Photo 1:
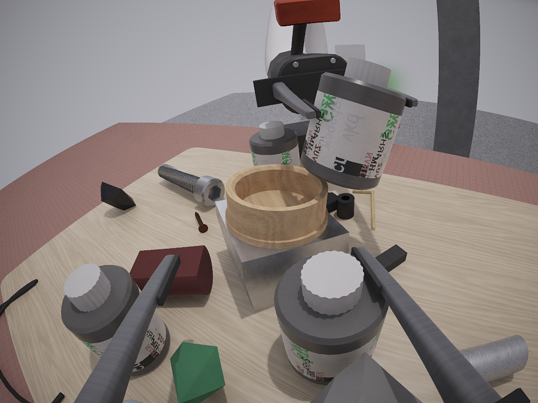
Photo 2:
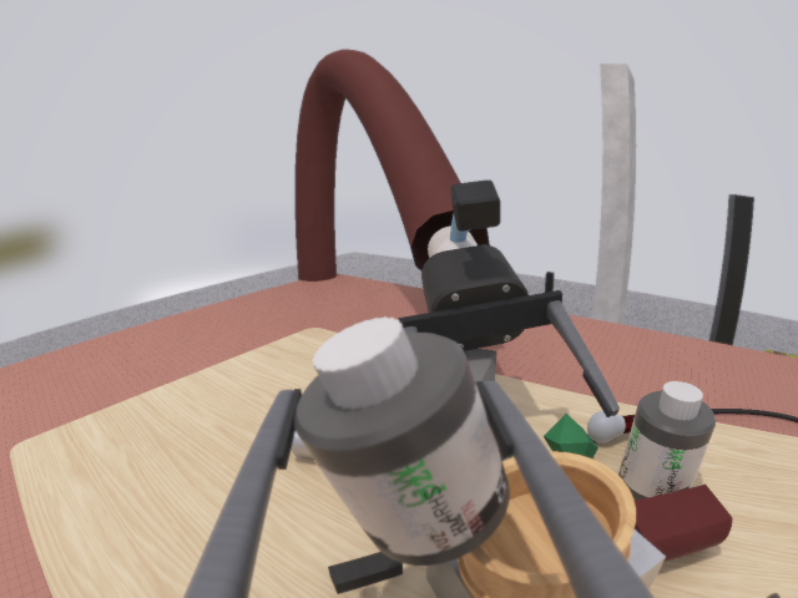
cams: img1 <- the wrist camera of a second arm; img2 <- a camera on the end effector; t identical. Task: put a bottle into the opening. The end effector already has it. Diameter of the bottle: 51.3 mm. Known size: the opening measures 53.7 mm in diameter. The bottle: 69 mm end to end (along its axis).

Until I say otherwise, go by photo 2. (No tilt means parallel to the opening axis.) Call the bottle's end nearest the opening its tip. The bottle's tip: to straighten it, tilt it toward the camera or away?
Toward, by 4°.
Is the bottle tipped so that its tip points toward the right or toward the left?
Its tip points toward the right.
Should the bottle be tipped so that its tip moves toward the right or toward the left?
Its tip should move toward the left.
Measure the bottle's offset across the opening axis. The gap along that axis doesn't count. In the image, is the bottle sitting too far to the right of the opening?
No
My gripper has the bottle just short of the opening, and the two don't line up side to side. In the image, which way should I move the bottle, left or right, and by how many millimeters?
Right, 38.8 mm
